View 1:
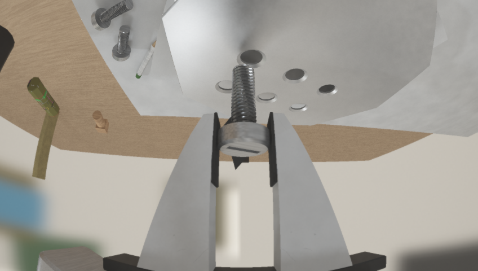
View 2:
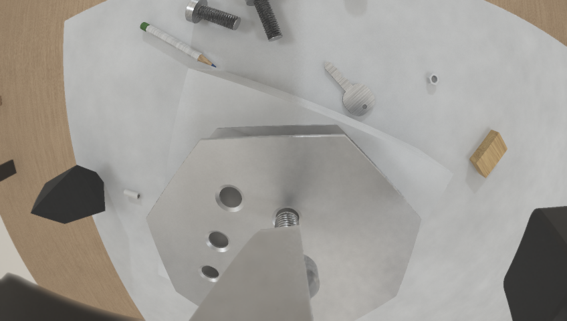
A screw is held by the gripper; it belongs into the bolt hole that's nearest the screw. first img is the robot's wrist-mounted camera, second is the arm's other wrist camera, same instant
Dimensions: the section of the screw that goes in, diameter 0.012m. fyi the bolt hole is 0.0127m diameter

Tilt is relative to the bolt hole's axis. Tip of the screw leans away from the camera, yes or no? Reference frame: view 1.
Yes
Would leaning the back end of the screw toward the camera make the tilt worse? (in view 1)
Yes
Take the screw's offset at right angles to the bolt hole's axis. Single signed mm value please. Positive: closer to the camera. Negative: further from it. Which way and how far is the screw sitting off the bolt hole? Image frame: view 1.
1
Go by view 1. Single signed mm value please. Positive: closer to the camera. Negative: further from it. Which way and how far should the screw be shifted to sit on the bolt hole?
-1
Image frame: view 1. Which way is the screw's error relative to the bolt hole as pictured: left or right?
Left
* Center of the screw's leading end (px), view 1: (243, 70)
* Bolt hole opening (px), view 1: (251, 59)
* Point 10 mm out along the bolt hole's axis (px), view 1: (252, 73)
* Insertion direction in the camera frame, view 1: [-0.01, -0.94, 0.34]
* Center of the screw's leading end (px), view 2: (286, 221)
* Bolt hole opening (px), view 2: (287, 219)
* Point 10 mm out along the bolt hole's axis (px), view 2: (286, 230)
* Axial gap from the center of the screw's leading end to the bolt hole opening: 0.9 cm
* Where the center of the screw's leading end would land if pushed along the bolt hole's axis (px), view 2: (287, 211)
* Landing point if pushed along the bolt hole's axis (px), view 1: (243, 58)
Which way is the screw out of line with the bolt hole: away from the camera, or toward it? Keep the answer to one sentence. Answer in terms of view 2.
It is out of line toward the camera.
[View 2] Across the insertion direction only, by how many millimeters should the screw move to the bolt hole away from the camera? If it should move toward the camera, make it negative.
+5 mm
